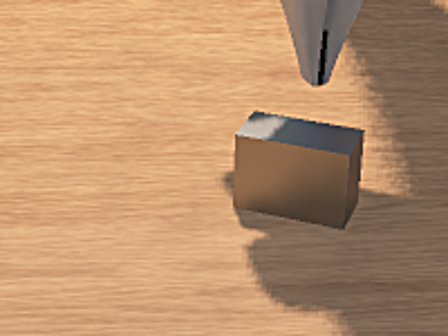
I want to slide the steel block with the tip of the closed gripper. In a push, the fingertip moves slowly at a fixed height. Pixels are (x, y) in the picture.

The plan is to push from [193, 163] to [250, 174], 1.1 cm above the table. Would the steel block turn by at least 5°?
No
